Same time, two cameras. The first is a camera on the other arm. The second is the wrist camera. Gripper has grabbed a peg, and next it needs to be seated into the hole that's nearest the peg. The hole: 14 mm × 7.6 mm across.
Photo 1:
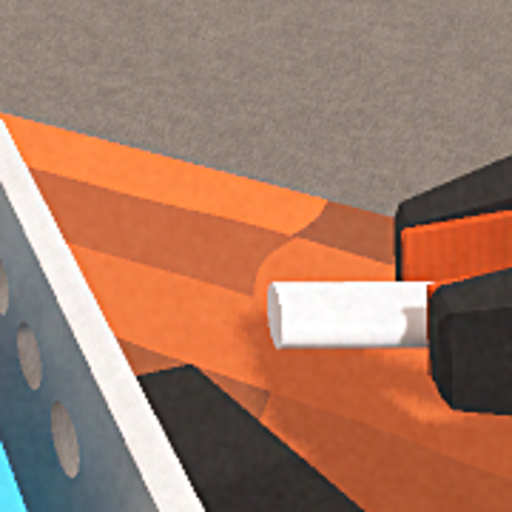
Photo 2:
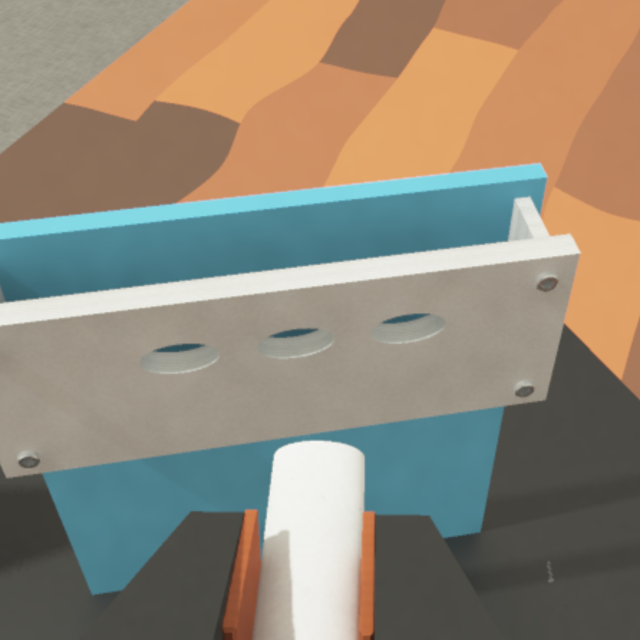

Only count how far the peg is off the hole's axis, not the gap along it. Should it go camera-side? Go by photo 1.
No.
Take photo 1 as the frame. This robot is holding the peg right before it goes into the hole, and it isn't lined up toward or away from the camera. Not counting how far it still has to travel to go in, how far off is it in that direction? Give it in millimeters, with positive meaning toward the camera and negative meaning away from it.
+4 mm
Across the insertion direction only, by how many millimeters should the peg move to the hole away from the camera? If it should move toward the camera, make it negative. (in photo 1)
+4 mm
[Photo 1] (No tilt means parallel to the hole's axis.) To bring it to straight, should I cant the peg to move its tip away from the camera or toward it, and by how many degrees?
Tip toward the camera, 13.7°
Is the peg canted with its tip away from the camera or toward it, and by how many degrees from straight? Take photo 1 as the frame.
Tip away from the camera, 13.7°
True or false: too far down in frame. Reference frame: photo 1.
False
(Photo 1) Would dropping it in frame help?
Yes
